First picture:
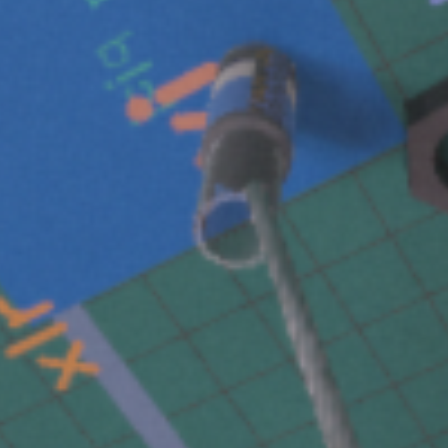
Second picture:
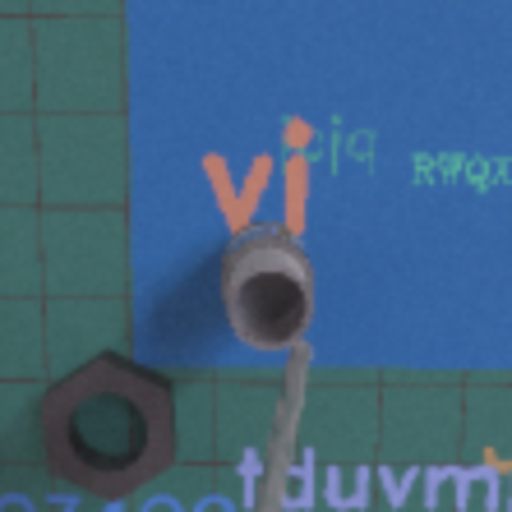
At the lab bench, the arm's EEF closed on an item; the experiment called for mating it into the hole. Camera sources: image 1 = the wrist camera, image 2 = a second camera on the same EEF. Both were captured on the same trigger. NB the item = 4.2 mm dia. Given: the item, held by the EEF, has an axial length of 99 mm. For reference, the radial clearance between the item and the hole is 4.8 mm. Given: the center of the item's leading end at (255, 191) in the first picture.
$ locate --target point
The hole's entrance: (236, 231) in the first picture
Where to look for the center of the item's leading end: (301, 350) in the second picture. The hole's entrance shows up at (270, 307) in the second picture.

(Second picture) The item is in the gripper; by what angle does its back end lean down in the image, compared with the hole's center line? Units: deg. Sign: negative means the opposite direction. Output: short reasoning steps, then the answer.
Leading end at (301, 350)
50 mm back along its center line: (278, 456)
If it were straight, that would be at (313, 404)
The difference has a component of 53.1 px down in the image
At about 6.22 px/mm, that's 53.1 / 6.22 = 8.5 mm
Its back end leans asin(8.5 / 50) = 10° that way, so its leading end points up in the image
=> 10
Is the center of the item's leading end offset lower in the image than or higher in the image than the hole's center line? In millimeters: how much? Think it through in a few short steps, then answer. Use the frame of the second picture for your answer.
Leading end at (301, 350), hole at (270, 307)
Gap along the axis ≈ 0.9 mm
Pushed straight in, it lands at (300, 349)
Its miss has a component of 41.7 px down in the image
Scale that way ≈ 5.24 px/mm
Offset = 41.7 / 5.24 = 8.0 mm
=> Lower, 8.0 mm
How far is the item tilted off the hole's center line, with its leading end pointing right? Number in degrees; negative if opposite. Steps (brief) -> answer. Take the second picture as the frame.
Leading end at (301, 350)
50 mm back along its center line: (278, 456)
If it were straight, that would be at (313, 404)
The difference has a component of 33.5 px left
At about 6.34 px/mm, that's 33.5 / 6.34 = 5.3 mm
Its back end leans asin(5.3 / 50) = 6° that way, so its leading end points right
=> 6
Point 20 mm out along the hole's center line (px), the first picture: (228, 283)
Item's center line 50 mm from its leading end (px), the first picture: (304, 333)
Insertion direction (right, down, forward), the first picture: [0.01, -0.43, 0.90]
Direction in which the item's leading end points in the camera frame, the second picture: [0.12, -0.50, 0.86]
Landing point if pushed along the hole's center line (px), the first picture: (255, 189)
